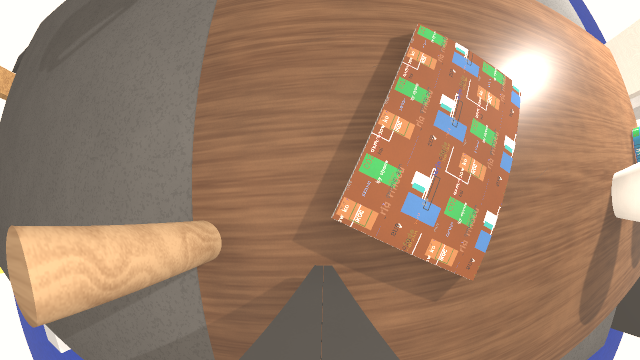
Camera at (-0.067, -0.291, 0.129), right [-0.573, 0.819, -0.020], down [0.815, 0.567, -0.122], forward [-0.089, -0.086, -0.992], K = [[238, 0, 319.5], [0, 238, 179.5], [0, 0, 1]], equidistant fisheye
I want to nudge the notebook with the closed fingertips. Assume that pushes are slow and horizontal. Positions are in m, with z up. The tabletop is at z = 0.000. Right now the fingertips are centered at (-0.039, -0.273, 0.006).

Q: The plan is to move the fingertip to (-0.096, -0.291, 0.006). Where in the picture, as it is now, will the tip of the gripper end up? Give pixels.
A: (356, 163)

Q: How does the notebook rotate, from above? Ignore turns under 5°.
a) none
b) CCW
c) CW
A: c
